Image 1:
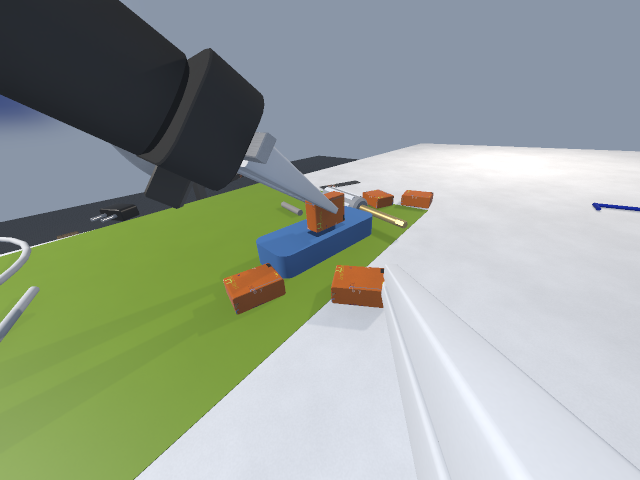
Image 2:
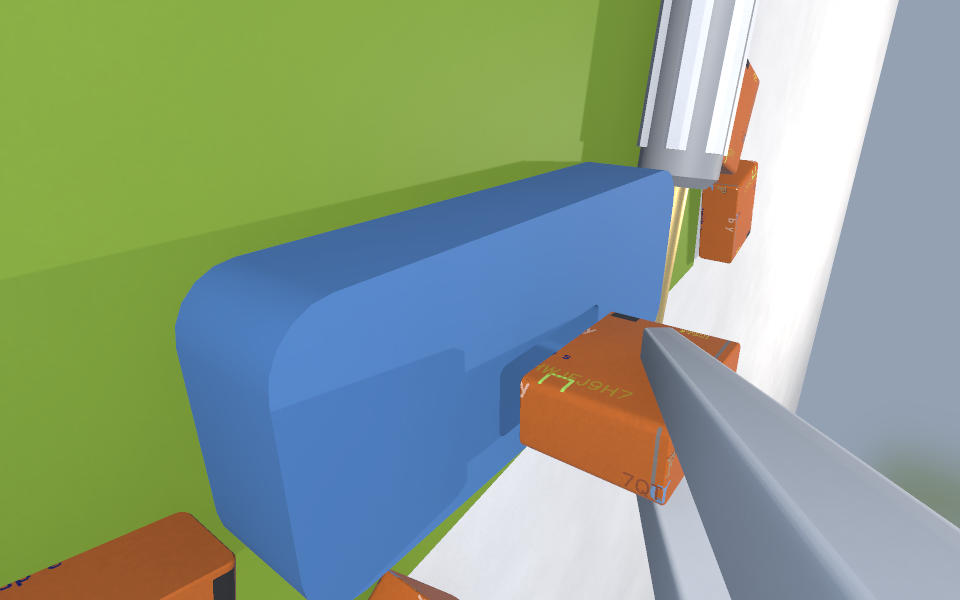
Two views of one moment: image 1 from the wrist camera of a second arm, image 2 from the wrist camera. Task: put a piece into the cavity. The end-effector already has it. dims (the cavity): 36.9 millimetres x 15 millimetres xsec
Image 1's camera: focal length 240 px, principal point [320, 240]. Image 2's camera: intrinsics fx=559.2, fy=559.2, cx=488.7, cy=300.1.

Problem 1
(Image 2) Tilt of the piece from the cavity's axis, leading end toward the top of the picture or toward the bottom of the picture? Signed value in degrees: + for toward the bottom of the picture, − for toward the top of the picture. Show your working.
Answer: Leading end at [570, 371]
10 mm back along its center line: [617, 386]
If it were straight, that would be at [617, 388]
The difference has a component of 1.1 px toward the top of the picture
At about 5.32 px/mm, that's 1.1 / 5.32 = 0.2 mm
Its back end leans asin(0.2 / 10) = 1° that way, so its leading end points toward the bottom of the picture
Final answer: 1
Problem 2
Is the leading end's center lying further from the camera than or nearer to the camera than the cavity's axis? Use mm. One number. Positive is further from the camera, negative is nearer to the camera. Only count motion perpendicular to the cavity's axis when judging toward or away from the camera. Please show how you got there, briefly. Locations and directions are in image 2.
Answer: Image 2: leading end at [570, 371], cavity at [553, 364]
Image 1: leading end at [326, 224], cavity at [326, 228]
Let g be the gap along the axis, d the offset away from image 2's camera, and s the offset downward in image 2
s ≈ 0.2 mm
In image 2 it looks 3.5 mm out along the axis: 0.9 g + 0.44 d = 3.5
In image 1 it looks 0.2 mm across the axis (right is positive): 0.98 d + 0.17 s = 0.2
Solving: g = 3.8 mm, d = 0.2 mm
Final answer: 0.2
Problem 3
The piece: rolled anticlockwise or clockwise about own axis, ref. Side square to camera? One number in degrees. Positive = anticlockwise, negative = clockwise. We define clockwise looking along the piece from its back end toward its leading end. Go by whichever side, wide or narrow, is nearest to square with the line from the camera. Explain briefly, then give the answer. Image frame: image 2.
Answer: Across its leading end, its midline runs from [569, 402] to [572, 339]
Square to the camera, that would run from [559, 406] to [581, 337]
So it's rolled about 33° anticlockwise
Final answer: 33
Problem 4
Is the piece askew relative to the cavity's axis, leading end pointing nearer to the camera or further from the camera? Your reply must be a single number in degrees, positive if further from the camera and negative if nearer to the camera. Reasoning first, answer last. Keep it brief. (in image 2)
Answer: Leading end at [570, 371]
10 mm back along its center line: [617, 386]
If it were straight, that would be at [617, 388]
The difference has a component of 0.2 px nearer to the camera
At about 1.81 px/mm, that's 0.2 / 1.81 = 0.1 mm
Its back end leans asin(0.1 / 10) = 1° that way, so its leading end points further from the camera
Final answer: 1
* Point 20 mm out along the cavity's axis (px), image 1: [325, 208]
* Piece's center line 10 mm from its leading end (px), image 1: [326, 214]
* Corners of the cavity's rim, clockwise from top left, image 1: [306, 232], [334, 220], [345, 224], [317, 237]
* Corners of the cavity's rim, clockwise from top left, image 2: [500, 369], [599, 302], [594, 361], [499, 440]
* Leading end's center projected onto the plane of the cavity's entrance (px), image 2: [553, 365]
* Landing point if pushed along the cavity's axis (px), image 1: [326, 228]
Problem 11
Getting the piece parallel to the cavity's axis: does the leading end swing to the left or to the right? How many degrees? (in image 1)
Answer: Left, 1 degree
